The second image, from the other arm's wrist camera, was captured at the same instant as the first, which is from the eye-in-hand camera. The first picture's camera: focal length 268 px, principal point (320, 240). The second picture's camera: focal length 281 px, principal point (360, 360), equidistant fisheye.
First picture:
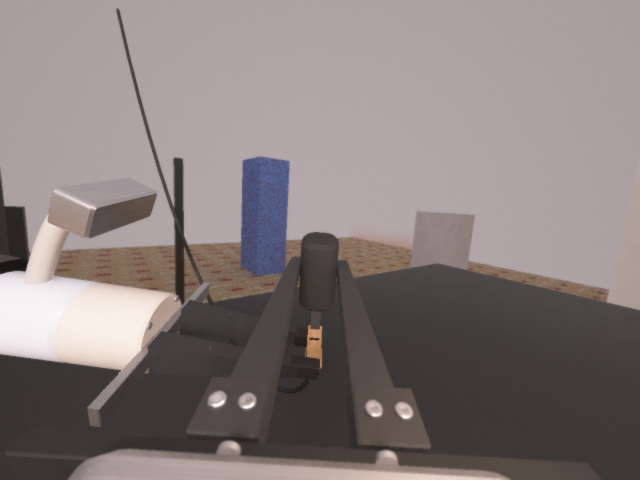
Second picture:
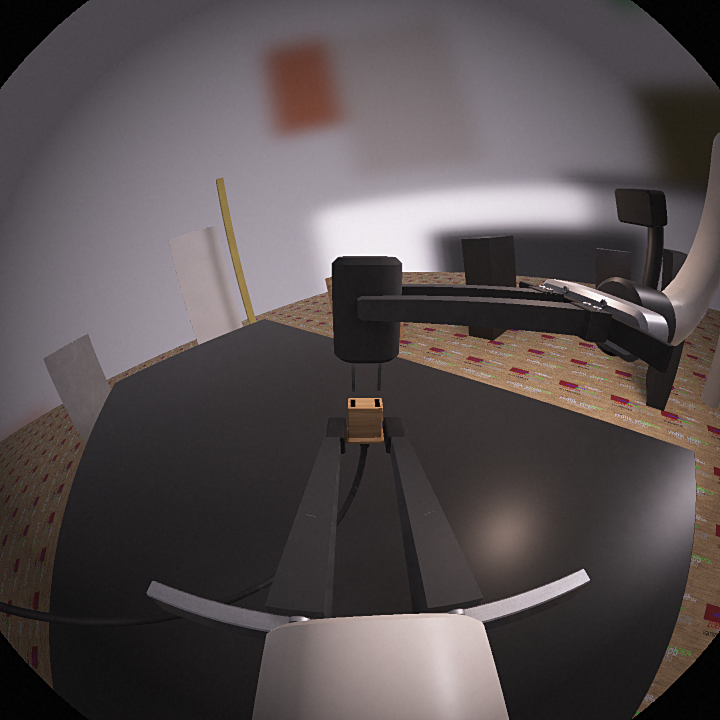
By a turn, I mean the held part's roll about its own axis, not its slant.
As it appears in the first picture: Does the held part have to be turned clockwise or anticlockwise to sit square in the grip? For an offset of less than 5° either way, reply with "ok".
ok
